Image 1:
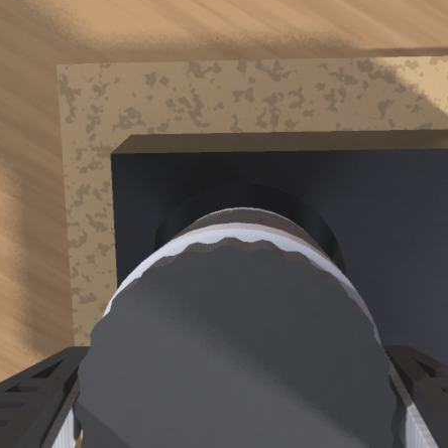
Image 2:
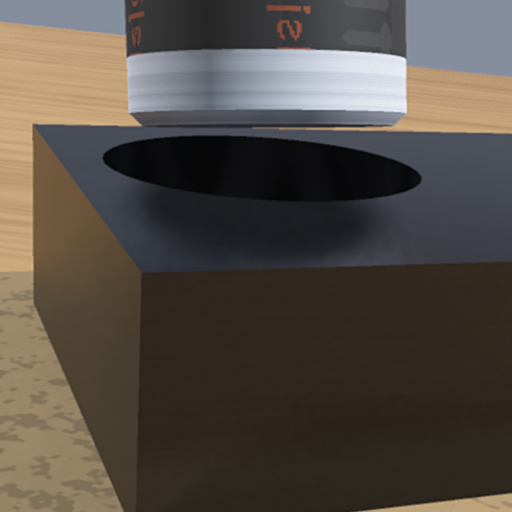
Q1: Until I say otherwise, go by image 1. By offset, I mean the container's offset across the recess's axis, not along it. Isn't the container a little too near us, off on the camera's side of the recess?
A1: No
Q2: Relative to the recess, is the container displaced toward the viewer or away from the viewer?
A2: Away from the viewer
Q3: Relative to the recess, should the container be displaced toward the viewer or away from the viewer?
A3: Toward the viewer
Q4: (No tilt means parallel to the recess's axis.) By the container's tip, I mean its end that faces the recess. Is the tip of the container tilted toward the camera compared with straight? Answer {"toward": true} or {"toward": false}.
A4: {"toward": false}
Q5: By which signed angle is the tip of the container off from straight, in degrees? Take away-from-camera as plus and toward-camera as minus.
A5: +11°
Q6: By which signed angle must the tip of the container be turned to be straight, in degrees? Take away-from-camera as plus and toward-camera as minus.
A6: -11°
